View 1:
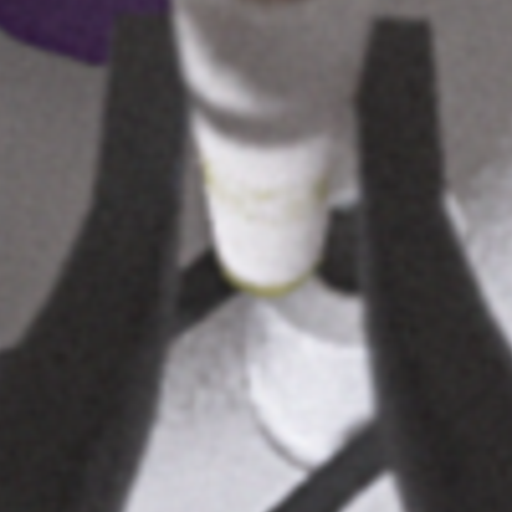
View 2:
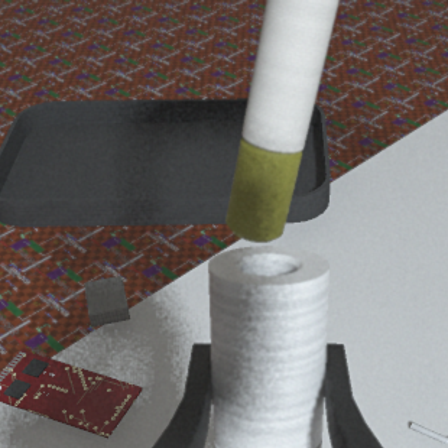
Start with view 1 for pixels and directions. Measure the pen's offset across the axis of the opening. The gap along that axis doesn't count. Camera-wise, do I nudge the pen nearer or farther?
farther
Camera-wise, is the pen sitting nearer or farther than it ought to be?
nearer
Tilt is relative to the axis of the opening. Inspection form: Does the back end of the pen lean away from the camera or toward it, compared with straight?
The back end leans 15° toward the camera.
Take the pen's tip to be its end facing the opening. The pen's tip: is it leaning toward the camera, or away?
away
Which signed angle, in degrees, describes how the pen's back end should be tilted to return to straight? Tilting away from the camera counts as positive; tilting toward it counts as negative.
+15°
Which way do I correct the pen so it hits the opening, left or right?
right
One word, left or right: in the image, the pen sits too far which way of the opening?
left
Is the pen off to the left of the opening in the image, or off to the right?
It's off to the left.
